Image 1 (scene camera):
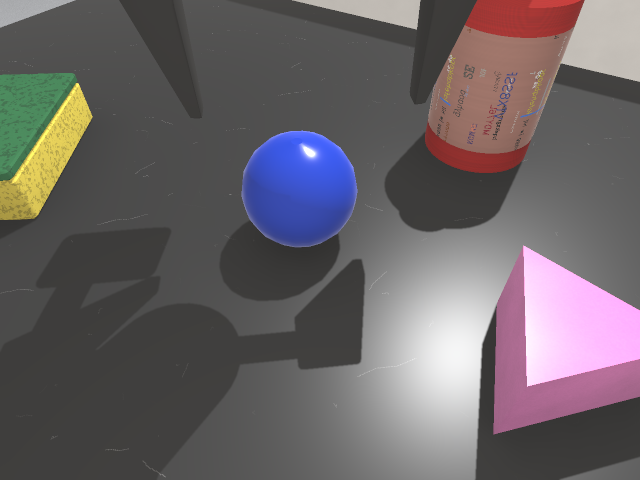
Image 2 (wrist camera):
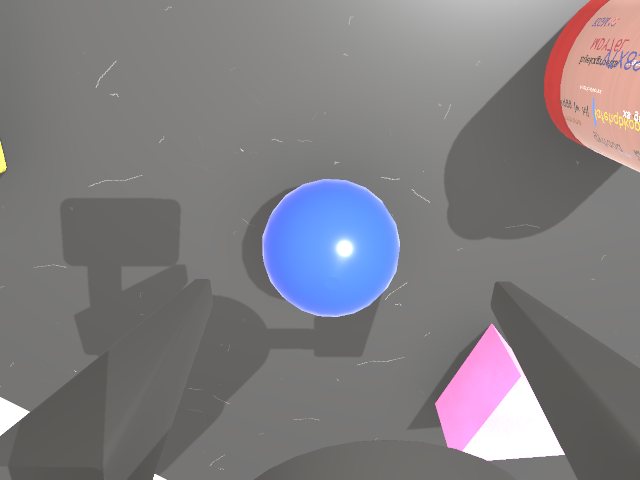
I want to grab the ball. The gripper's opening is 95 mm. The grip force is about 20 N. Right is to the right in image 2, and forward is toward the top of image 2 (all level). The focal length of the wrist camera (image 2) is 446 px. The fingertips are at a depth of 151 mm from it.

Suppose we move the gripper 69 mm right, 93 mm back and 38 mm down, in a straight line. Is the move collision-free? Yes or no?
Yes

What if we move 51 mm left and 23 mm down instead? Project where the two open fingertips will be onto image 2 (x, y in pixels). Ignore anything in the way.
[94, 258] and [340, 260]

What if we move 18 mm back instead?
[216, 334] and [484, 336]

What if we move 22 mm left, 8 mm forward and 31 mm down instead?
[170, 231] and [411, 233]

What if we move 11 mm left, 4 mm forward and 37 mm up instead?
[136, 355] and [502, 358]

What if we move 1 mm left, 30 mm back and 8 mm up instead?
[211, 377] and [481, 379]

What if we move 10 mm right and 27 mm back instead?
[248, 354] and [508, 356]

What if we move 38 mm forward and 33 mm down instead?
[221, 155] and [479, 157]

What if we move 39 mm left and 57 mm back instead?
[129, 414] and [369, 416]
